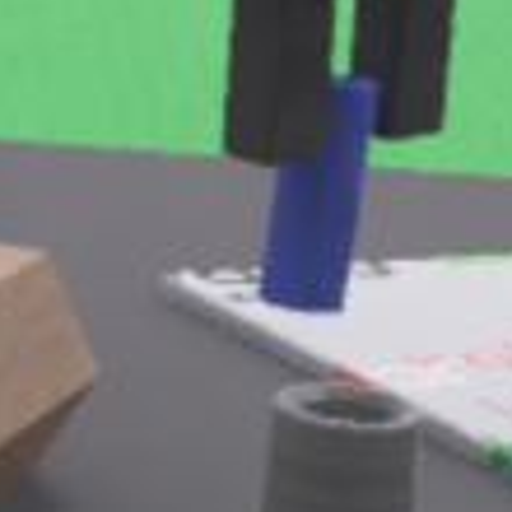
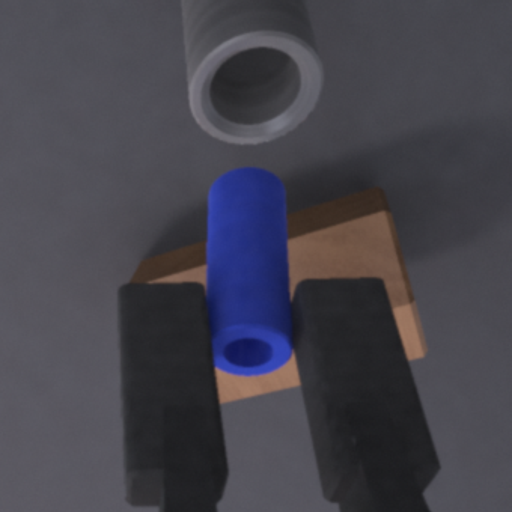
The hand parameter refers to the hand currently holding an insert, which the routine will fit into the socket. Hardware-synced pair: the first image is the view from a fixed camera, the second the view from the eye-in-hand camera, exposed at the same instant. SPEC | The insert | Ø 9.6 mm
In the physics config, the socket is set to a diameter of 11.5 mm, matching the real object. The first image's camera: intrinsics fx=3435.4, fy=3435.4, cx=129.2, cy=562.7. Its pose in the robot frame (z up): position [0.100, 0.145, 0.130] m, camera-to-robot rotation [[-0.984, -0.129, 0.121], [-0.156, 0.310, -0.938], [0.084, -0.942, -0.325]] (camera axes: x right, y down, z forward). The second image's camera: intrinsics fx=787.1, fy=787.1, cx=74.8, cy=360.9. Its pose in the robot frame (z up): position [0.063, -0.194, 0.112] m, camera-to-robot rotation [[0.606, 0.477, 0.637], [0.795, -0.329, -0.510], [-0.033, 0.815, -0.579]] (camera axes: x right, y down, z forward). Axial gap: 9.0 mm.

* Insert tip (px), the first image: [300, 304]
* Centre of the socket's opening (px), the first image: [349, 404]
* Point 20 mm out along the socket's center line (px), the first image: [368, 225]
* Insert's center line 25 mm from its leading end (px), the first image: [335, 78]
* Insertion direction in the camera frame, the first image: [-0.08, 0.94, 0.33]
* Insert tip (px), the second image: [246, 196]
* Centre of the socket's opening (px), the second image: [255, 93]
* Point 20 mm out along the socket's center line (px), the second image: [273, 204]
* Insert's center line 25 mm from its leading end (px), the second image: [248, 352]
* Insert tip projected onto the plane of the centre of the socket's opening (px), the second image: [240, 150]
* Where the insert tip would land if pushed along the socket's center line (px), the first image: [292, 382]
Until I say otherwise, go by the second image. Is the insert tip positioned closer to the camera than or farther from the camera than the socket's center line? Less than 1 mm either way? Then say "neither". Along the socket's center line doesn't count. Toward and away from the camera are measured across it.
Farther
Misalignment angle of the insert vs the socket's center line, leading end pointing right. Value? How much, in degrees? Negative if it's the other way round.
5
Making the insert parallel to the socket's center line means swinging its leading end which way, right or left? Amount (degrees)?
Left, 5 deg
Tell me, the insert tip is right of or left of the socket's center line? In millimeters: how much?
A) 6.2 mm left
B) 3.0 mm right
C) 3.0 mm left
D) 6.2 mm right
C
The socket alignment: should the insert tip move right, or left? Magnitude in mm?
Right, 3.0 mm
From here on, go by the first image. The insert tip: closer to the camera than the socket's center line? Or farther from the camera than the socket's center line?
Farther
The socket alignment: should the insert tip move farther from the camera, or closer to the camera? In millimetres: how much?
Closer, 6.3 mm
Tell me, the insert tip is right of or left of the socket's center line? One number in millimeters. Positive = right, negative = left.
-6.5
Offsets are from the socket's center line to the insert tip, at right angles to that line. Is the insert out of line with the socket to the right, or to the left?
left
